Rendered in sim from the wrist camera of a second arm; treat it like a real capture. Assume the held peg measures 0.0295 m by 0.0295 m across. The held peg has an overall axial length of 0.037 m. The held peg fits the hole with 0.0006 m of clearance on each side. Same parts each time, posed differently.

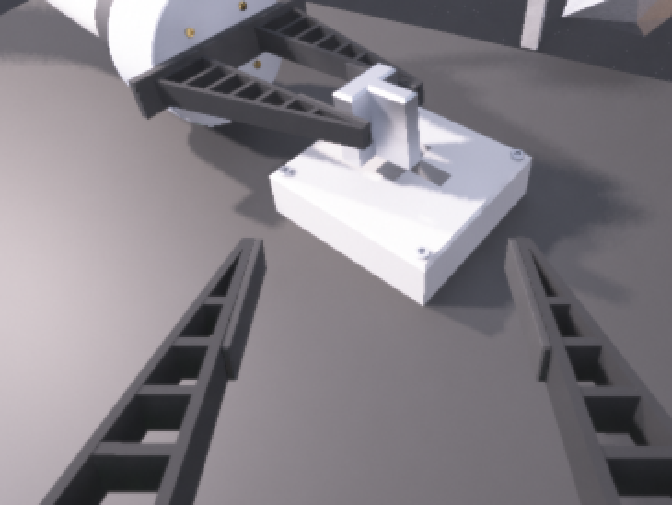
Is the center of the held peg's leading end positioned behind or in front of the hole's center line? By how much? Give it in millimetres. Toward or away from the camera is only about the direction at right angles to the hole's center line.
4.5 mm in front
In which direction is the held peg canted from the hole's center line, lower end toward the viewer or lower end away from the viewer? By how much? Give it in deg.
3° toward
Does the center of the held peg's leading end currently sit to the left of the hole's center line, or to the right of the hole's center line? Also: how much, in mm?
14.1 mm left
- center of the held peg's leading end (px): [389, 155]
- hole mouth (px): [419, 167]
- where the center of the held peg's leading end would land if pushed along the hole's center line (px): [389, 173]
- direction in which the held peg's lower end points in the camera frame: [0.09, 0.75, 0.66]

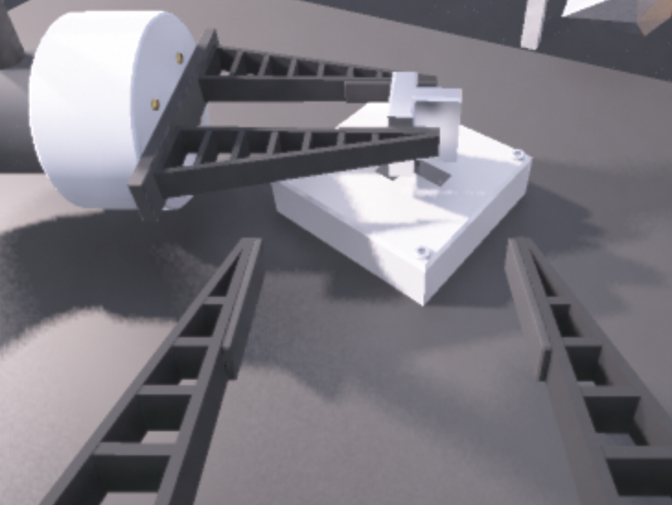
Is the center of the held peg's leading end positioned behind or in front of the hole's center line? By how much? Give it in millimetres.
1.6 mm in front
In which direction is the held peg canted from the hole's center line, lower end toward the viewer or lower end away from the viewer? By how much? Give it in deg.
3° away
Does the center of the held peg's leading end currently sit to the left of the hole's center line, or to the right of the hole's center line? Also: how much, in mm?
2.0 mm right
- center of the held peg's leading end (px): [424, 156]
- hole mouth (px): [419, 167]
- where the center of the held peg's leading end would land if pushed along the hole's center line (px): [423, 169]
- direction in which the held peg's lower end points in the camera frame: [0.05, 0.68, 0.73]

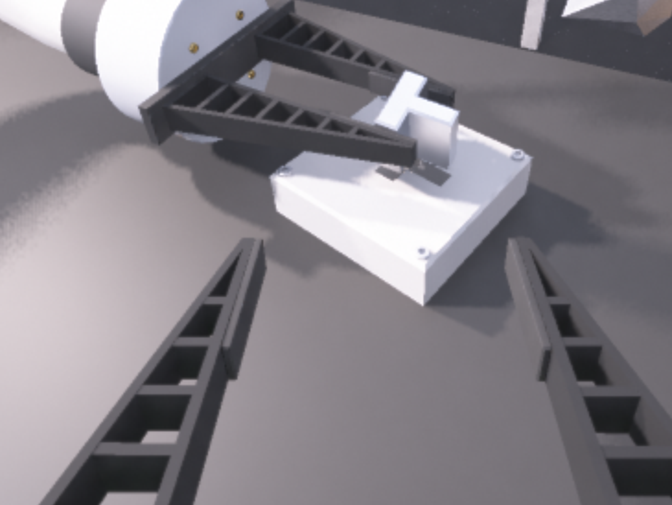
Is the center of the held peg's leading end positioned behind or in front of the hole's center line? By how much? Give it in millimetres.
2.5 mm behind
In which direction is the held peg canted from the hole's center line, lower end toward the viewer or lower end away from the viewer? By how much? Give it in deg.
17° away
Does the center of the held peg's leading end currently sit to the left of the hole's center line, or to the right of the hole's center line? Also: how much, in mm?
1.4 mm right
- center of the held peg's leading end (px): [423, 153]
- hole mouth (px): [419, 167]
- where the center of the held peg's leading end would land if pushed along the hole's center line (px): [422, 163]
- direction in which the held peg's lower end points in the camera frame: [0.09, 0.47, 0.88]

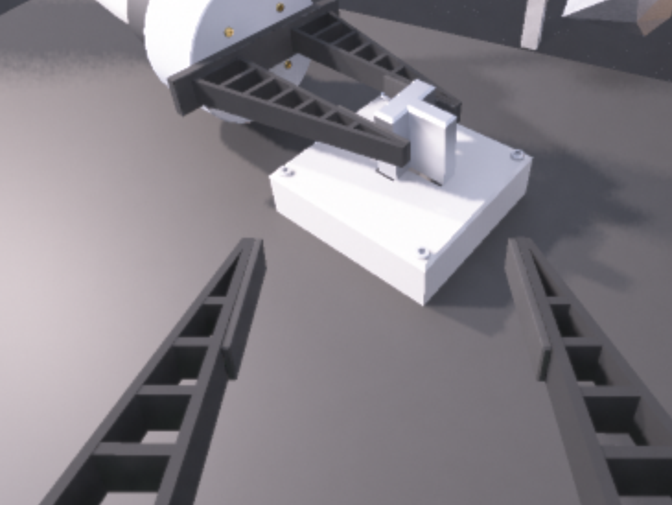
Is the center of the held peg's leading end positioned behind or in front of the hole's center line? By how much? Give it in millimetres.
1.4 mm in front
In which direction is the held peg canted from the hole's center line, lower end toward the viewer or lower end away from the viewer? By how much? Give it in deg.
3° away
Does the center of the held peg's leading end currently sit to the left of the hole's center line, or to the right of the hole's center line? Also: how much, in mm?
1.9 mm right
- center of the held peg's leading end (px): [423, 167]
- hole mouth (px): [419, 167]
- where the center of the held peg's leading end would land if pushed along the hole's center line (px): [423, 169]
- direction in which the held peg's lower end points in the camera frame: [0.08, 0.67, 0.74]

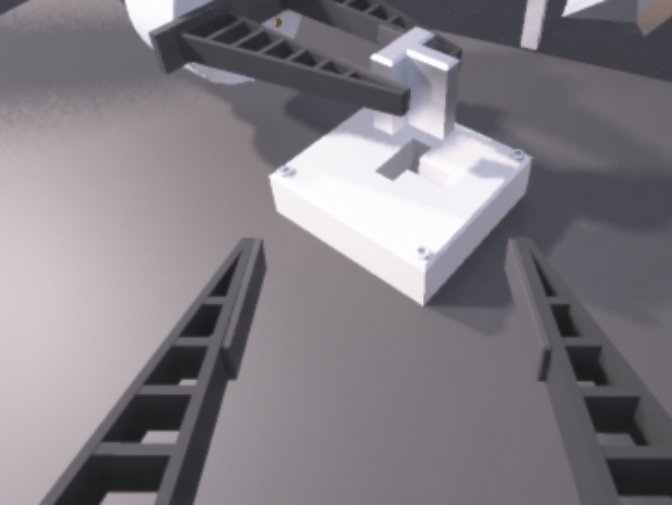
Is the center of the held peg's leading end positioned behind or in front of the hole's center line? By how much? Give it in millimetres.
0.0 mm
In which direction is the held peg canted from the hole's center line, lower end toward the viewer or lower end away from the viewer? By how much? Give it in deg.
0°
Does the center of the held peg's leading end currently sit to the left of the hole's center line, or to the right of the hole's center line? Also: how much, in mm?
0.0 mm
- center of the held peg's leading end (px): [420, 124]
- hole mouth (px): [419, 167]
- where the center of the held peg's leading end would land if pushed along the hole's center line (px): [419, 167]
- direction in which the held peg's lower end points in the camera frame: [0.04, 0.71, 0.70]

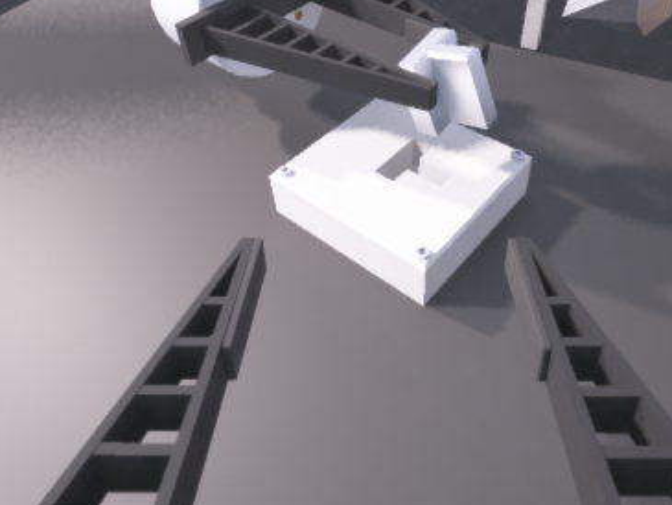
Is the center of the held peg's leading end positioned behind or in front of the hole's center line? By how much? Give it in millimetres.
4.8 mm behind
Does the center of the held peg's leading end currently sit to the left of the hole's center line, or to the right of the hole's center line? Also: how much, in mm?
19.0 mm right
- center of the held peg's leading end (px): [464, 119]
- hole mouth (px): [419, 167]
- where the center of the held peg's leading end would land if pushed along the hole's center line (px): [460, 162]
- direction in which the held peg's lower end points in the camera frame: [0.35, 0.69, 0.63]

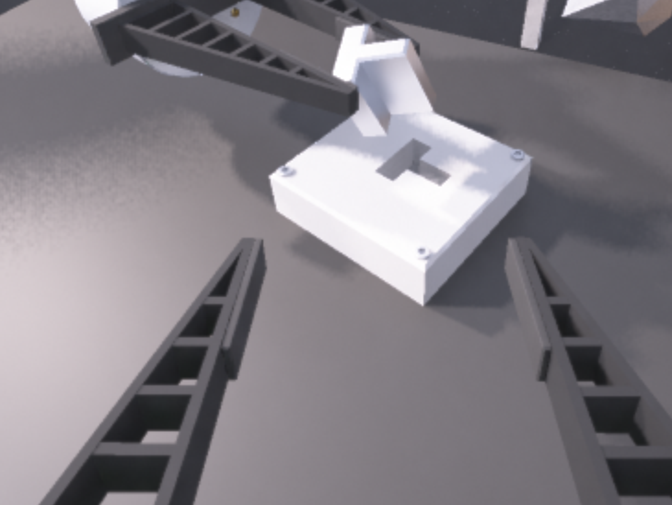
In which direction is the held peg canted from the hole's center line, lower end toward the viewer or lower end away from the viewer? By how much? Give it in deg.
15° away
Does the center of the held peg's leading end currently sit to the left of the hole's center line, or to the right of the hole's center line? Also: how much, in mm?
7.9 mm left
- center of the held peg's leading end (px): [402, 107]
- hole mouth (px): [419, 167]
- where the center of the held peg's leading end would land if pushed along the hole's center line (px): [402, 167]
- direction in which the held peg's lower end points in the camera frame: [0.38, 0.48, 0.79]

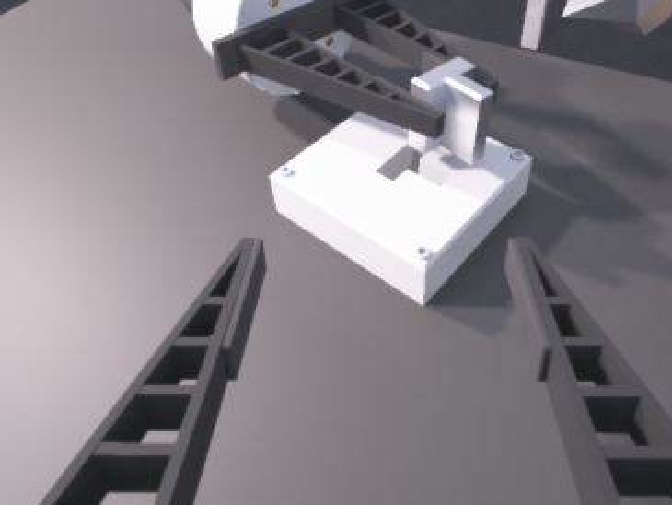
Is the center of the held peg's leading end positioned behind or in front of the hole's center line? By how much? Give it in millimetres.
5.6 mm behind
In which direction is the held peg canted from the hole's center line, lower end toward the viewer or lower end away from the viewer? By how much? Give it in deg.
2° toward
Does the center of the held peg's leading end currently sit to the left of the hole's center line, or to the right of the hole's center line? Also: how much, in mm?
15.0 mm right
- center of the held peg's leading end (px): [452, 148]
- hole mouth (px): [419, 167]
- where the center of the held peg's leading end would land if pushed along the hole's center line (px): [451, 160]
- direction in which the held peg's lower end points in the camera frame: [0.01, 0.74, 0.67]
